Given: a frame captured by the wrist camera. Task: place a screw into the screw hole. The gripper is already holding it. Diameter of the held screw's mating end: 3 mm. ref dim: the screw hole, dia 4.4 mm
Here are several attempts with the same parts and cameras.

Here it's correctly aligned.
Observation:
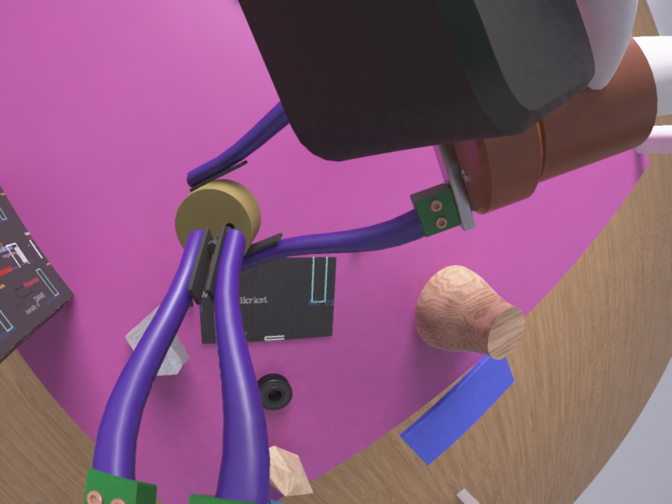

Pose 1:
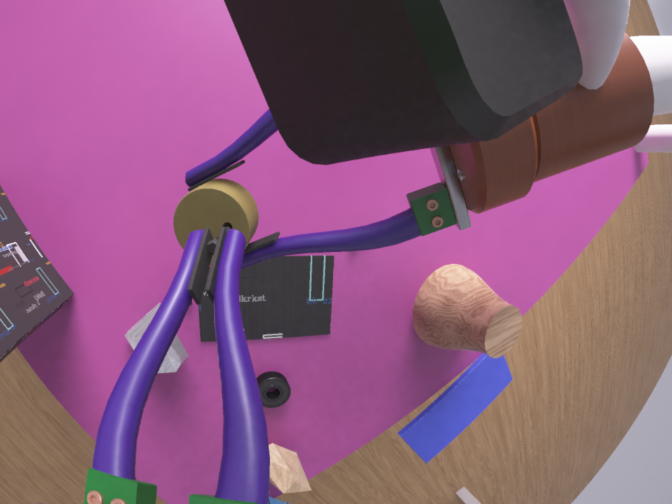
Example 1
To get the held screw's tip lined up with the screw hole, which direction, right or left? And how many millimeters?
1 mm left

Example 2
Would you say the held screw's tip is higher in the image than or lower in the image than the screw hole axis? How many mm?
0 mm

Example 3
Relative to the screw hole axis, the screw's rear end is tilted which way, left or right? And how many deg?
1° right

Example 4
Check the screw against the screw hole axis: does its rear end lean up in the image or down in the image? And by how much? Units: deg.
0°

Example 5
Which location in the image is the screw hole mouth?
(227, 227)
